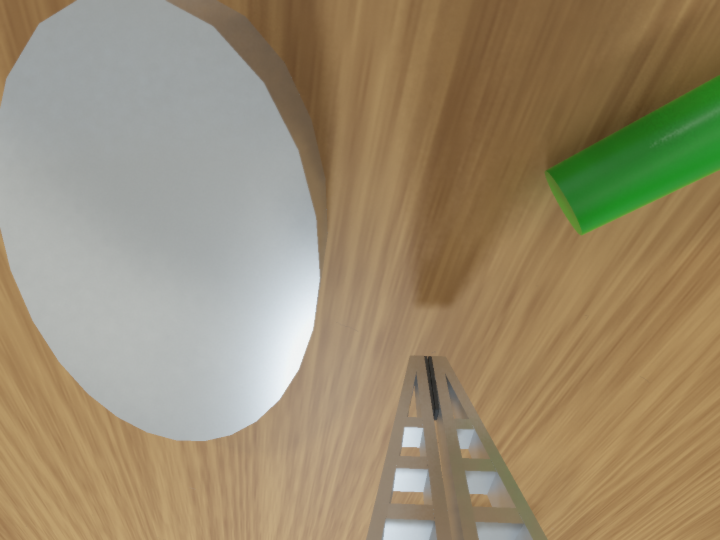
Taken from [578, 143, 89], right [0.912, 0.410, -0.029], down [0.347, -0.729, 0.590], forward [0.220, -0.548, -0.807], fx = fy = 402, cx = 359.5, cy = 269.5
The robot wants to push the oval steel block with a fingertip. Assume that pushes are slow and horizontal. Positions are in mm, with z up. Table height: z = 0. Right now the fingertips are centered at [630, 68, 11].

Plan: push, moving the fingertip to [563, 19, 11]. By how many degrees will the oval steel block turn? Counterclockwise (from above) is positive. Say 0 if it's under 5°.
-28

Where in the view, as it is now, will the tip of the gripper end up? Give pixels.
[164, 393]

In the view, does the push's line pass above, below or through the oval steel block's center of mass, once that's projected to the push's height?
Below it
